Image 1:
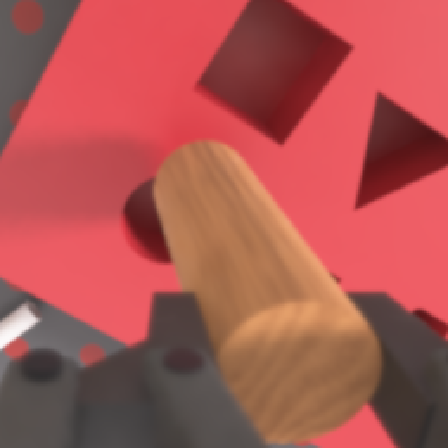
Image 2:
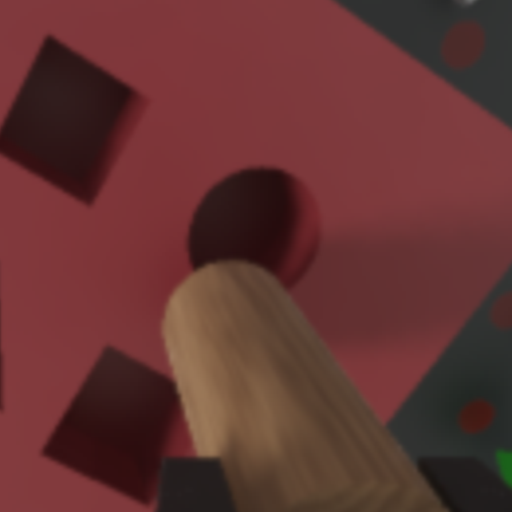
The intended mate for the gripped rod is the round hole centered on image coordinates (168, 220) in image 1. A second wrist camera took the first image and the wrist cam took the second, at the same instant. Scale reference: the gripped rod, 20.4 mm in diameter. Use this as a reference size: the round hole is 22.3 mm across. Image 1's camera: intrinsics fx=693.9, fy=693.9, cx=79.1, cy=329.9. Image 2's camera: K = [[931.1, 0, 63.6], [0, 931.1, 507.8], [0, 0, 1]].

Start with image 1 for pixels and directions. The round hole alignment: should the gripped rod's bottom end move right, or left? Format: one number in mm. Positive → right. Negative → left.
-8.8
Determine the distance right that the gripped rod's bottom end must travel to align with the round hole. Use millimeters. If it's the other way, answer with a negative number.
-8.8
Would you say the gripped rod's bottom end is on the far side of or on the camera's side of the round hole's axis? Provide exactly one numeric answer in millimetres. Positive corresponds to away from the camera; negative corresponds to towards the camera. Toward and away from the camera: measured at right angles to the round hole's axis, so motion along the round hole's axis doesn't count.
-9.2
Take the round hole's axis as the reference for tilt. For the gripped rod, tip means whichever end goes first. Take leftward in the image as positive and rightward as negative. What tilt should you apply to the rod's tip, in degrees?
-3°
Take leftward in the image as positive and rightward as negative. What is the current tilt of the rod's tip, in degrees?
3°
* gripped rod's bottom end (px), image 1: [201, 188]
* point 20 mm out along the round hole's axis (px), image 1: [173, 253]
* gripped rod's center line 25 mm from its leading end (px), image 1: [222, 230]
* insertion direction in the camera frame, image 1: [0.06, -0.49, 0.87]
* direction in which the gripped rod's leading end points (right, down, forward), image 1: [0.00, -0.49, 0.87]
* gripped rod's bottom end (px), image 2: [227, 324]
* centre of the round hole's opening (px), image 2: [254, 237]
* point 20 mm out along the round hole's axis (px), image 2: [286, 269]
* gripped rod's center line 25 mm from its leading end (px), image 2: [254, 381]
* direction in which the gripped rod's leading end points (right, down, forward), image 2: [0.00, -0.49, 0.87]
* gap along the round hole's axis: 10.4 mm
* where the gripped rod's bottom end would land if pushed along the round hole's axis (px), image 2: [214, 305]
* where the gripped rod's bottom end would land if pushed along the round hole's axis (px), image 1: [196, 174]
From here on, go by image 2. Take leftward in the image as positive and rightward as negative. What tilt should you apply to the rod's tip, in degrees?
3°
